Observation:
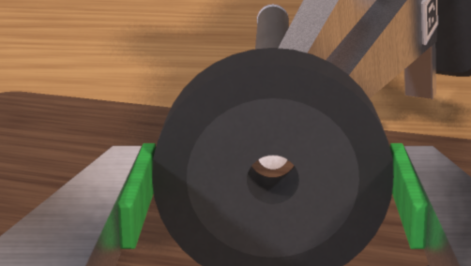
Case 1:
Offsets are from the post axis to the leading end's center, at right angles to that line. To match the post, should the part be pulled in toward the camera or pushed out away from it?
Pushed out
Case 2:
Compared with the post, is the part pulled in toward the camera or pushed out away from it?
Pulled in
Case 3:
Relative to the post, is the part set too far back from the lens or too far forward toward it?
Too far forward toward the lens, 14 mm.
